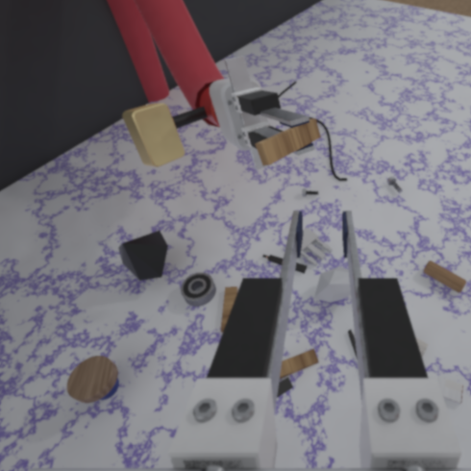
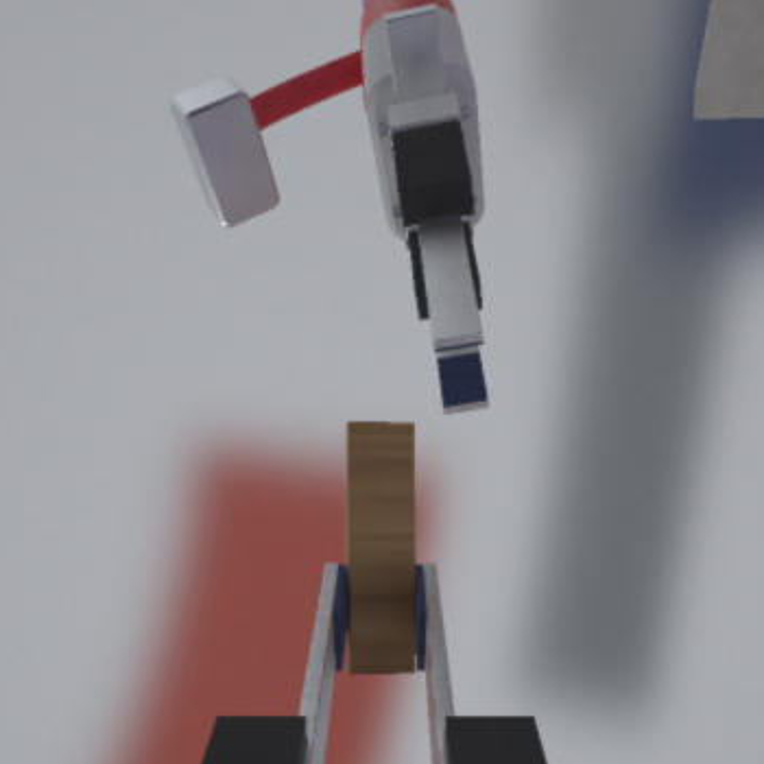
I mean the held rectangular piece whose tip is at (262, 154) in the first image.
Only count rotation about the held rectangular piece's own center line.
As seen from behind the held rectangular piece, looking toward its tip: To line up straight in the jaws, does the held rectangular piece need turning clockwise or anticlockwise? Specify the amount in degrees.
8° anticlockwise
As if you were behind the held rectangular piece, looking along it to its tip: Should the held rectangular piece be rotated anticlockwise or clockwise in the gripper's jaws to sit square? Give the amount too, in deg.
8° anticlockwise
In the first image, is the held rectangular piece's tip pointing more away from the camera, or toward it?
toward
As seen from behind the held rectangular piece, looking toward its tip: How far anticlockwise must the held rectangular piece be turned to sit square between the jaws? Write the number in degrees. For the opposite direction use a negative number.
8
